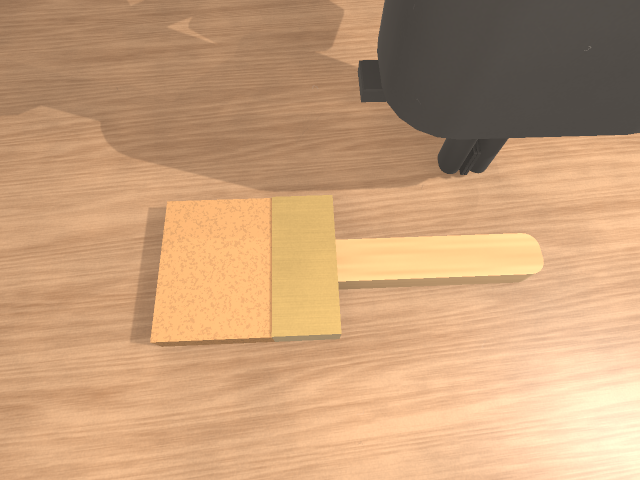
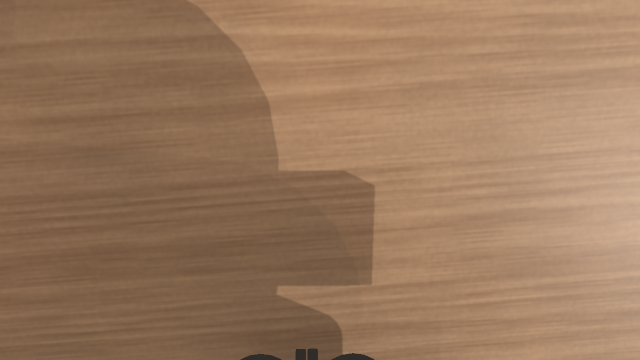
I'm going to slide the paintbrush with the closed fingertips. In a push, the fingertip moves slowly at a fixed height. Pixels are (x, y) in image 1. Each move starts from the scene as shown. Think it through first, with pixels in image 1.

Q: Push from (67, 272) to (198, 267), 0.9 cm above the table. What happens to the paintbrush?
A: Center of mass: (312, 265)
The line of the push goes through the center of mass.
That leaves almost no lever to turn it.
Answer: It slides along with almost no turn.

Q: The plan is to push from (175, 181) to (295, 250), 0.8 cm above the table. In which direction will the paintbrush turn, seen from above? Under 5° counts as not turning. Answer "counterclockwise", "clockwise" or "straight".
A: Center of mass: (312, 265)
Looking along the push, its line passes 0.1 cm left of the center of mass.
The fingertip meets that side 57° from head-on, so it slides along it, and the force ends up right of the center of mass.
That turns it counterclockwise.
Answer: counterclockwise

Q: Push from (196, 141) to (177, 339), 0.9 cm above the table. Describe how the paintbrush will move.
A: Center of mass: (312, 265)
Looking along the push, its line passes 5.2 cm right of the center of mass.
Pushing on the right turns it counterclockwise.
Answer: It slides, and turns counterclockwise by about 35° (seen from above).

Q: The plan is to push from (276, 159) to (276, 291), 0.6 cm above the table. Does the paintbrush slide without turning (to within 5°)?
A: Center of mass: (312, 265)
Looking along the push, its line passes 1.5 cm right of the center of mass.
Pushing on the right turns it counterclockwise.
Answer: No

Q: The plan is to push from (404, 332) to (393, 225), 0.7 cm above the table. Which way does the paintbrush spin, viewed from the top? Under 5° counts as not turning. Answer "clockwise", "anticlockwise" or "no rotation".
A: Center of mass: (312, 265)
Looking along the push, its line passes 3.6 cm right of the center of mass.
Pushing on the right turns it counterclockwise.
Answer: anticlockwise

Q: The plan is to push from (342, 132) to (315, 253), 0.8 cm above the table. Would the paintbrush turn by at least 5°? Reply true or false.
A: Center of mass: (312, 265)
The line of the push goes through the center of mass.
That leaves almost no lever to turn it.
Answer: false

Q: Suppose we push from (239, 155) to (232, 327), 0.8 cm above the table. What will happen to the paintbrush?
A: Center of mass: (312, 265)
Looking along the push, its line passes 3.2 cm right of the center of mass.
Pushing on the right turns it counterclockwise.
Answer: It slides, and turns counterclockwise by about 35° (seen from above).

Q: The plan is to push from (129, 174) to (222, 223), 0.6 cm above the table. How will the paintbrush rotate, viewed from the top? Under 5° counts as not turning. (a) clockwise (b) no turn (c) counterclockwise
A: Center of mass: (312, 265)
Looking along the push, its line passes 0.2 cm right of the center of mass.
The fingertip meets that side 59° from head-on, so it slides along it, and the force ends up right of the center of mass.
That turns it counterclockwise.
Answer: c
